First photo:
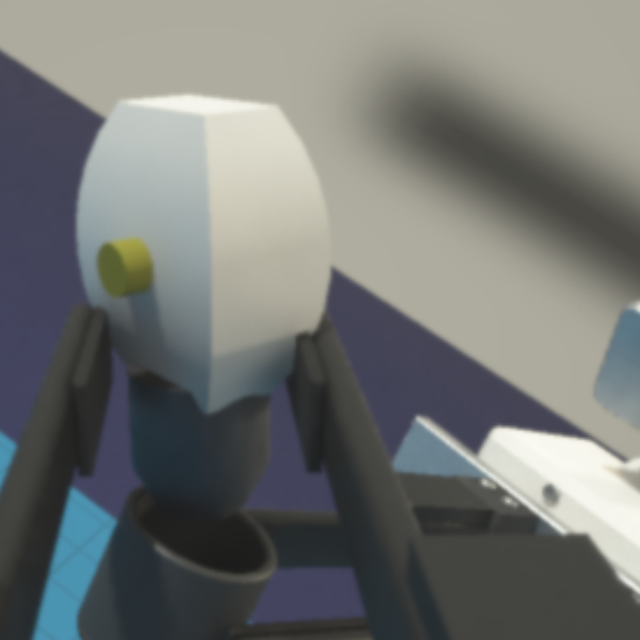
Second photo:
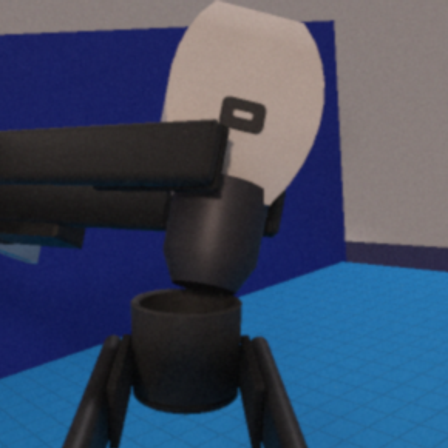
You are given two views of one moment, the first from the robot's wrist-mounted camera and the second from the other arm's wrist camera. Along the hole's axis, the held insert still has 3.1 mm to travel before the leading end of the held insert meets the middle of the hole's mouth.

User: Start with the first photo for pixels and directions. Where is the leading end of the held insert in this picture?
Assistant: [200, 496]

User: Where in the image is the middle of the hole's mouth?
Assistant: [203, 526]

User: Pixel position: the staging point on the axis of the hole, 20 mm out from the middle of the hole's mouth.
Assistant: [252, 421]

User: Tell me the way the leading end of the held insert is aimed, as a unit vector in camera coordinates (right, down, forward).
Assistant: [0.01, 0.94, 0.34]

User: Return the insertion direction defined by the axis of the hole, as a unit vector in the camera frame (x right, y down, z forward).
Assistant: [-0.38, 0.88, 0.28]

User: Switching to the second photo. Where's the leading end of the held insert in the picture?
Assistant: [203, 288]

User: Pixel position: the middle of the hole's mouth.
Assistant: [186, 300]

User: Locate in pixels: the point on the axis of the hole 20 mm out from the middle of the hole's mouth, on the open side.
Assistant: [187, 213]

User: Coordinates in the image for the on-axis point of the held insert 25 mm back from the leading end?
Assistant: [223, 183]

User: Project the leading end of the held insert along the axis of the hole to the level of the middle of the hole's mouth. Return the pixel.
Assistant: [203, 300]

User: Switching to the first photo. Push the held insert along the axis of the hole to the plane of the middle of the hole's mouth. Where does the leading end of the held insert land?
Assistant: [193, 512]

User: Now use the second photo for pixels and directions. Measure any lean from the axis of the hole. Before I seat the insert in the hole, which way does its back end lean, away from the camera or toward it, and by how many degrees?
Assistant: Away from the camera, by 21 degrees.

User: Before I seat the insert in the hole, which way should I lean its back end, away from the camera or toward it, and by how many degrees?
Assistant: Toward the camera, by 21 degrees.

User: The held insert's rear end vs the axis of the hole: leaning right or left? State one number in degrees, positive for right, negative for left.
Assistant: 10

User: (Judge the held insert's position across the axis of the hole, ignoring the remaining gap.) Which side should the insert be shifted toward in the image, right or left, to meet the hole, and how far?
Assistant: Left, 4.0 mm
